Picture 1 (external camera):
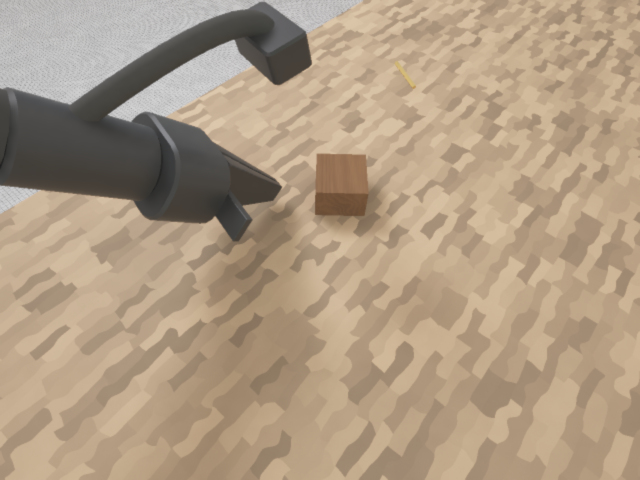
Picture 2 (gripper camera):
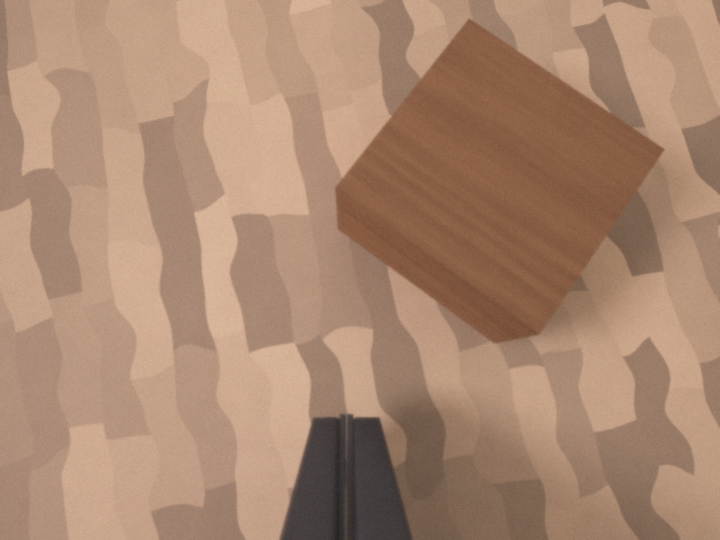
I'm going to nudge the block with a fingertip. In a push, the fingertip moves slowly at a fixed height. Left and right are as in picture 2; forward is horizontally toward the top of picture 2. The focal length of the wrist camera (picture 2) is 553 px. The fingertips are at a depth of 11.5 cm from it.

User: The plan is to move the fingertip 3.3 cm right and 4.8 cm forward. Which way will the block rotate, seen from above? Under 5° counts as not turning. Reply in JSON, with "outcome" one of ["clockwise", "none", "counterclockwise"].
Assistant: {"outcome": "counterclockwise"}

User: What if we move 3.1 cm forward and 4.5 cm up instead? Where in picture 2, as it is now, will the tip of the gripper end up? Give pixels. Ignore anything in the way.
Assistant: (347, 242)
